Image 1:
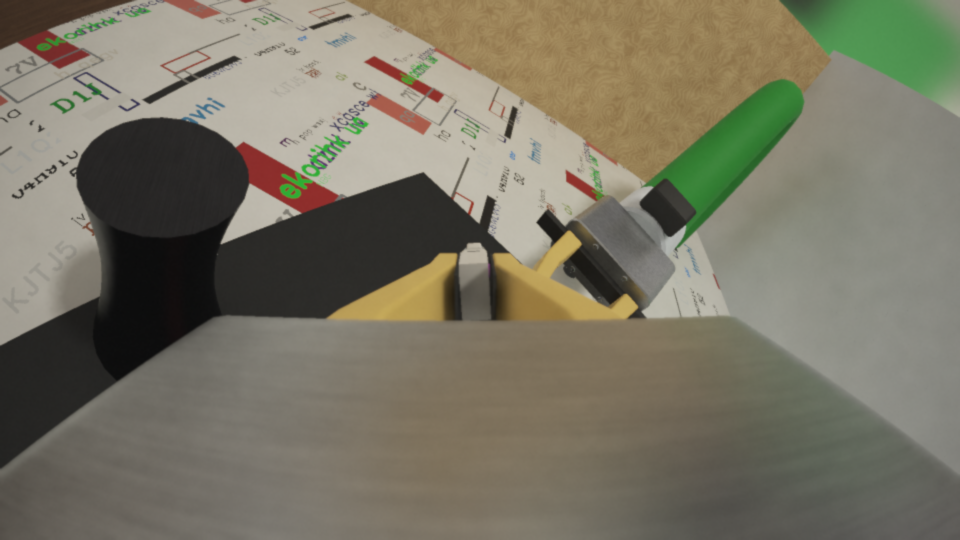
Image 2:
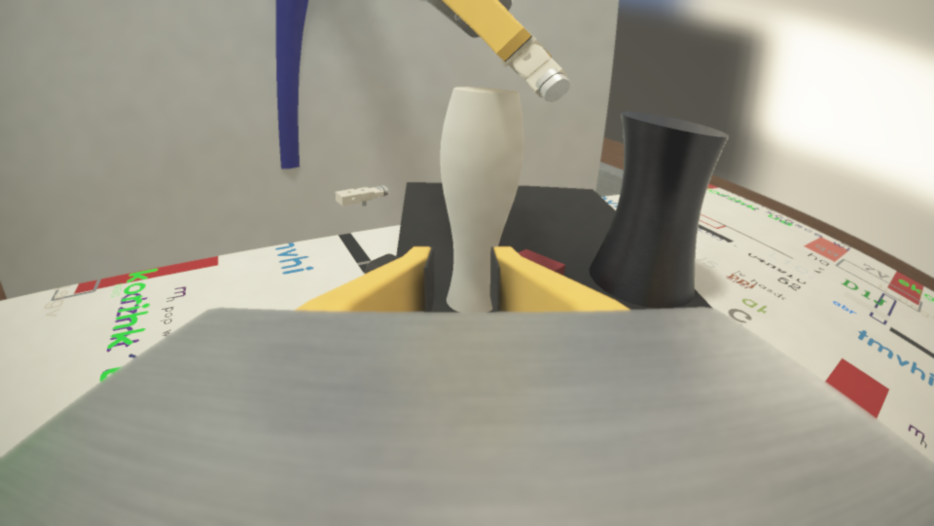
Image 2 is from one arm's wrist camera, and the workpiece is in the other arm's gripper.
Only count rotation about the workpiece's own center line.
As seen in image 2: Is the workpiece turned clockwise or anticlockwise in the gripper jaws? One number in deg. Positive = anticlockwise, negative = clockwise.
-3
